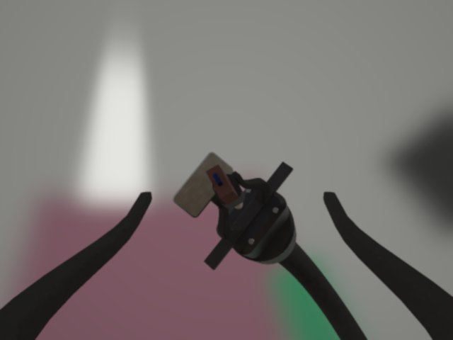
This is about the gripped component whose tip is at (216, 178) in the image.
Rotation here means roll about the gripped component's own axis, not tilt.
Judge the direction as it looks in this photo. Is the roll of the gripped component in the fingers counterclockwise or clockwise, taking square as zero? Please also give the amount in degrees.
clockwise, 22.4 deg
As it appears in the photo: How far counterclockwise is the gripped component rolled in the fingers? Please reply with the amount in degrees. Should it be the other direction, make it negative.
-22.4
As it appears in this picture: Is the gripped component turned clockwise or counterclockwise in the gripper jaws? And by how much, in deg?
clockwise, 22.4 deg
